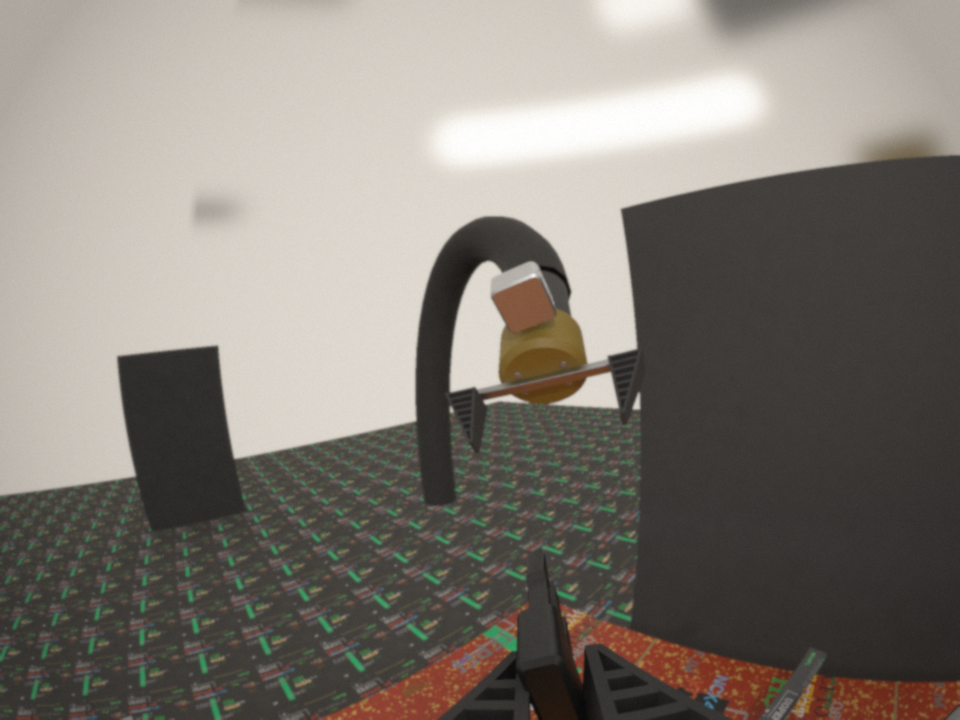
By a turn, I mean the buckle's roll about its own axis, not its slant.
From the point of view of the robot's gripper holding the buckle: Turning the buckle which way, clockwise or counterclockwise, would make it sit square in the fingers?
clockwise

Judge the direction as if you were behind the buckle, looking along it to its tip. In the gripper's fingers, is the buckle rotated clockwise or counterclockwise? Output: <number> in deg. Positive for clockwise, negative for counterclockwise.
-14
